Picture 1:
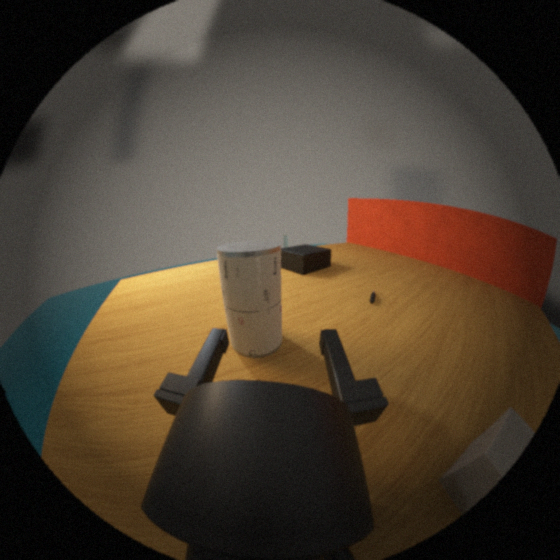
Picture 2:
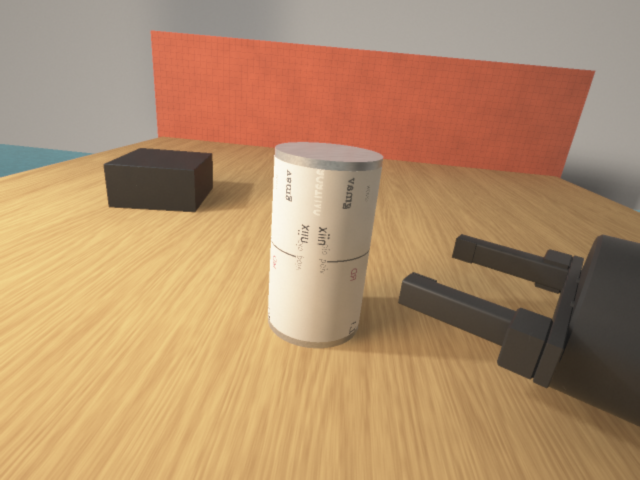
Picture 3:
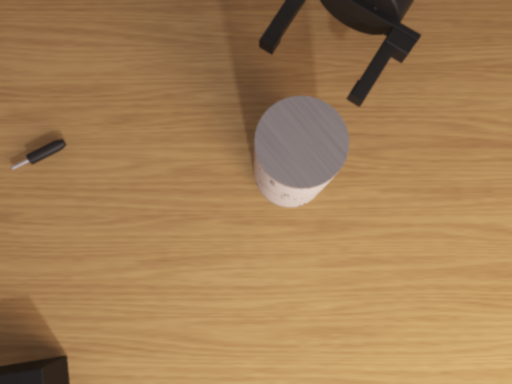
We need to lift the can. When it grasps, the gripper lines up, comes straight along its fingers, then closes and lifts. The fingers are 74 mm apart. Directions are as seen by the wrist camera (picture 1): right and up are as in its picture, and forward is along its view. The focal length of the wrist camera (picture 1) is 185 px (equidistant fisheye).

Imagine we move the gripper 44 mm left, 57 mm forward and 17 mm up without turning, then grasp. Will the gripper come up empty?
Yes

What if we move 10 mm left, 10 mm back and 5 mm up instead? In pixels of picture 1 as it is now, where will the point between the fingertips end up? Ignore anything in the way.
[258, 334]

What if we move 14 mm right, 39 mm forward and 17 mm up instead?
[288, 309]

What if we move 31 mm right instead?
[312, 337]

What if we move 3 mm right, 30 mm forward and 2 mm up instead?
[277, 326]

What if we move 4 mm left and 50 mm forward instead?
[270, 323]

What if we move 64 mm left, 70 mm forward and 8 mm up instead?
[222, 311]

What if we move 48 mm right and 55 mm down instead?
[327, 391]
